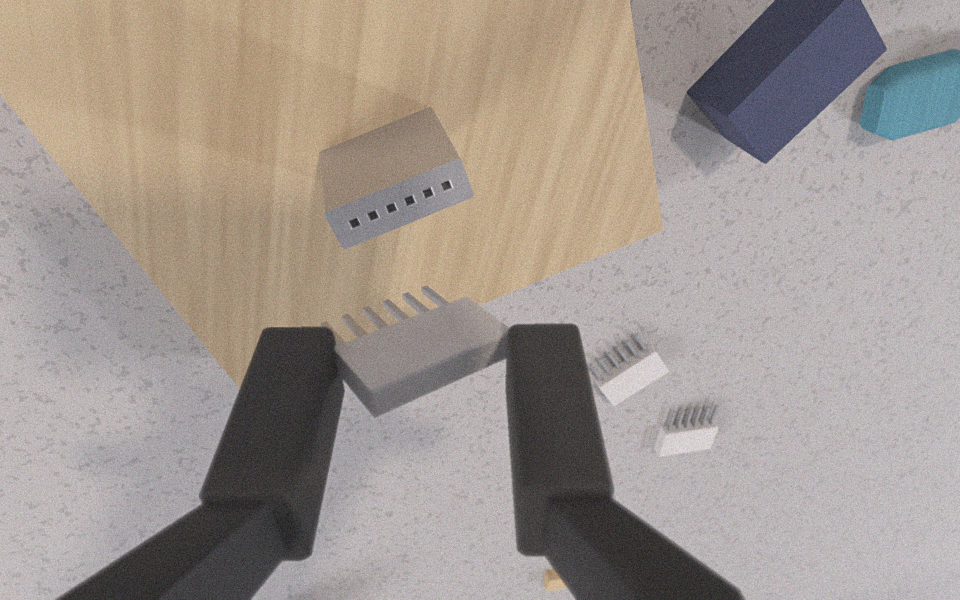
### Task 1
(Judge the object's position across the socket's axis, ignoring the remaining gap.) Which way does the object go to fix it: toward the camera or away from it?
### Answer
Toward the camera, 7 mm.
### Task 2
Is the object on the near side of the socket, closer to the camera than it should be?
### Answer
No
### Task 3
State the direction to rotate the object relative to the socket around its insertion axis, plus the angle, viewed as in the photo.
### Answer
counterclockwise, 17.3°
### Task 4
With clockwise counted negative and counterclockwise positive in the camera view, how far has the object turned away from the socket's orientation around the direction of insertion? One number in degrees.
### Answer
-17.3°
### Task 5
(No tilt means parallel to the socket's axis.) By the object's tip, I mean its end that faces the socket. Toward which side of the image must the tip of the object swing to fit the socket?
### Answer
Right
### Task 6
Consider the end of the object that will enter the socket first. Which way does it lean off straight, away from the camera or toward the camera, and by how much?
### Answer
Away from the camera, 2.4°
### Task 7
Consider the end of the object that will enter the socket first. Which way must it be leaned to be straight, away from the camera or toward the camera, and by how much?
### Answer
Toward the camera, 2.4°
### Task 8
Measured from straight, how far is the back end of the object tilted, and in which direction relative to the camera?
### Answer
2.4°, toward the camera
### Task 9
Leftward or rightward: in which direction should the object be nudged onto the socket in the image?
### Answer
Rightward
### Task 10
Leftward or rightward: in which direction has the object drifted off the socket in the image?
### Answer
Leftward
